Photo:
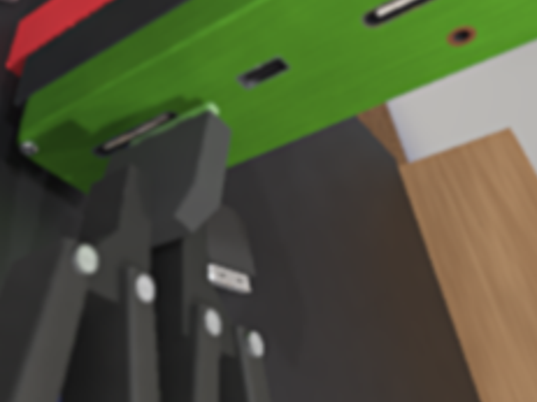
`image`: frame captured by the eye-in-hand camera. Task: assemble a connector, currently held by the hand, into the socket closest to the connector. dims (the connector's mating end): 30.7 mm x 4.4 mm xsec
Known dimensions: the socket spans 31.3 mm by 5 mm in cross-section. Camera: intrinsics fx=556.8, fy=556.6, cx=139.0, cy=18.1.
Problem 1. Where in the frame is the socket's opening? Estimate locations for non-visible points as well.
[134, 135]
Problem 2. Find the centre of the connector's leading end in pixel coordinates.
[172, 126]
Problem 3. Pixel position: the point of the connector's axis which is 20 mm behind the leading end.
[156, 183]
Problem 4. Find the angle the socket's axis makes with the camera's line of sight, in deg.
53.3°
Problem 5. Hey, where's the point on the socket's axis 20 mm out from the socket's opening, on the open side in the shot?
[130, 196]
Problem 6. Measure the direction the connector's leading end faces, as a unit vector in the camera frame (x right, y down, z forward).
[0.24, -0.55, 0.80]
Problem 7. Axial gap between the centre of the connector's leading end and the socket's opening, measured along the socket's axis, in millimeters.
4.0 mm
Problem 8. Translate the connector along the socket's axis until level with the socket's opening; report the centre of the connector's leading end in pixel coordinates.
[172, 115]
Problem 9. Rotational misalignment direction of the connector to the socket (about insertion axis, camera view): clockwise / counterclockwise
counterclockwise
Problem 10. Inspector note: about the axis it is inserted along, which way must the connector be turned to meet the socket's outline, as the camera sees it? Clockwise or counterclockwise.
clockwise
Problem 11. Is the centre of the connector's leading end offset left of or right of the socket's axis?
right
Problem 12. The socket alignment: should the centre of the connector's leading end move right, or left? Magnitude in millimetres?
left, 10.7 mm
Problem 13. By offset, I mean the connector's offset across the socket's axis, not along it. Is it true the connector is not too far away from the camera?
Yes
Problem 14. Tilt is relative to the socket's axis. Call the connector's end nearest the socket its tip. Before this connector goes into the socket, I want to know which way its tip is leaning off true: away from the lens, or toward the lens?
Away from the lens
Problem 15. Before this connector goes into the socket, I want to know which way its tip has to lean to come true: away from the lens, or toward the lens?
Toward the lens
